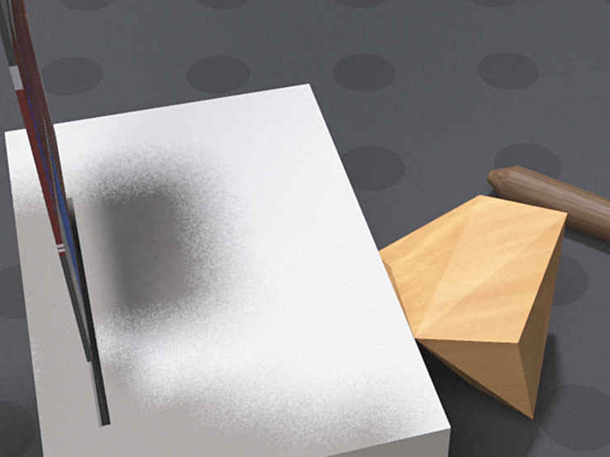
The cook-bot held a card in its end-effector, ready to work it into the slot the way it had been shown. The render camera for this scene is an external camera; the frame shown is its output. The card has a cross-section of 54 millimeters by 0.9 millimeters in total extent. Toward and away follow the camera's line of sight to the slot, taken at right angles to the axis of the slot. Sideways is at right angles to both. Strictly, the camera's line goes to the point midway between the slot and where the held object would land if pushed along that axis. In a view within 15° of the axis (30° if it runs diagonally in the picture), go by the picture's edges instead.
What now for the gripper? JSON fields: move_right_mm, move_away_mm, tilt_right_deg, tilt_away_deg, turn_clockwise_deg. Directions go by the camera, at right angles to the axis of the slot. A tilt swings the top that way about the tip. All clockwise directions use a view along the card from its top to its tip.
{"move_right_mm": 0.0, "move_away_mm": 0.0, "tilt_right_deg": 0, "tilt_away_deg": 0, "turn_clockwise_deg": 0}
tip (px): (70, 239)
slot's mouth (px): (85, 299)
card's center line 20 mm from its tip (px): (46, 143)
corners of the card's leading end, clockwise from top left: (51, 141), (57, 141), (92, 355), (86, 356)
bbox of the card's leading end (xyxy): [51, 141, 92, 356]
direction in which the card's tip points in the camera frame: [-0.03, 0.69, 0.73]
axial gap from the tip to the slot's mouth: 14.5 mm
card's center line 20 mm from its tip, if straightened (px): (46, 143)
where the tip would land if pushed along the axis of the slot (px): (85, 299)
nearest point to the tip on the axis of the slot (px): (70, 239)
